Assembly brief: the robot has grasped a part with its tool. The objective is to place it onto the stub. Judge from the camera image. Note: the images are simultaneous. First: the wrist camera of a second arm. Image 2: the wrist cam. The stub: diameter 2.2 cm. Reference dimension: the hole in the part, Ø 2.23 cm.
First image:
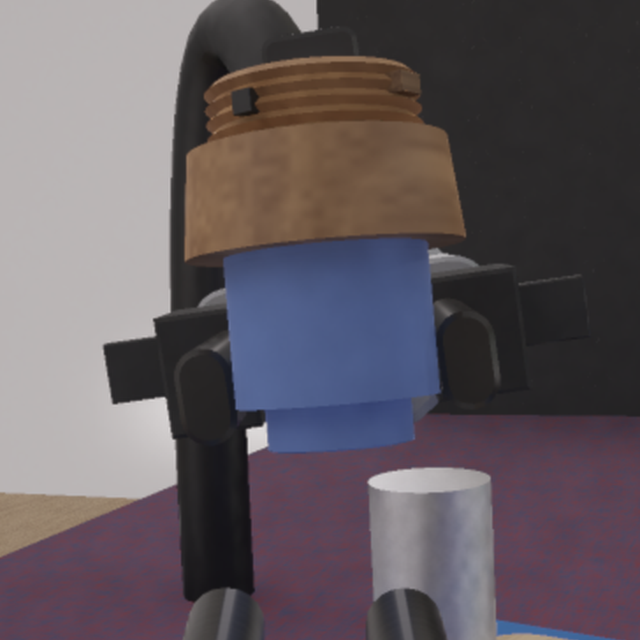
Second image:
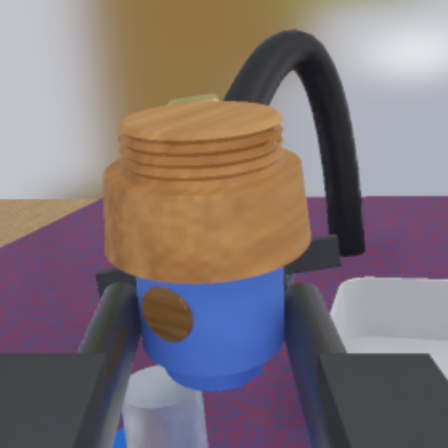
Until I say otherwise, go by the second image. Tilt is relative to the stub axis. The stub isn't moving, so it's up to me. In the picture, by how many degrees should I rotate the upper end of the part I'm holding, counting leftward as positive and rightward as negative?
2°
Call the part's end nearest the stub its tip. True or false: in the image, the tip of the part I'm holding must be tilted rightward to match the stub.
True
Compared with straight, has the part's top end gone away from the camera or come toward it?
Toward
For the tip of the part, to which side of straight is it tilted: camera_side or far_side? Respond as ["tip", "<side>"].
["tip", "far_side"]
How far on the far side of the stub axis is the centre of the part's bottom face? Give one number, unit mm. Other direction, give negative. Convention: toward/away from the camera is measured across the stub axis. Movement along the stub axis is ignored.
-3.4
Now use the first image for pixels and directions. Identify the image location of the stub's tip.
(429, 479)
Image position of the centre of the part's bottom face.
(341, 445)
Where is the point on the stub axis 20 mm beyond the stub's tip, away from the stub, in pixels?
(424, 369)
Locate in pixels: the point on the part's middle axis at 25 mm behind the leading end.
(330, 308)
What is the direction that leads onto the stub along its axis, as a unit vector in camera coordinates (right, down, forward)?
[0.05, 0.99, 0.10]
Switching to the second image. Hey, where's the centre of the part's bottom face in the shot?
(215, 360)
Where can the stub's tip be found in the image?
(160, 385)
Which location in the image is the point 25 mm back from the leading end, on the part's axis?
(209, 274)
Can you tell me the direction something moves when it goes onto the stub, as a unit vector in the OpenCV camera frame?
[0.09, 0.98, 0.18]
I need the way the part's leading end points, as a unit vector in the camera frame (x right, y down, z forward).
[0.06, 0.96, 0.27]
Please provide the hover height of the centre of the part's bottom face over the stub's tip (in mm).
6.6
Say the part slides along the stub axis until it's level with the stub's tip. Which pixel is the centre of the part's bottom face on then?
(217, 383)
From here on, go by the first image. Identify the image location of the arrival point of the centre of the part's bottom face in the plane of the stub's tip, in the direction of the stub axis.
(343, 481)
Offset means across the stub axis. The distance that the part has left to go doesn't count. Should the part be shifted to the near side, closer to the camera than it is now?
Yes
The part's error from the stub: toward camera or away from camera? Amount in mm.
Away from camera, 1.8 mm.
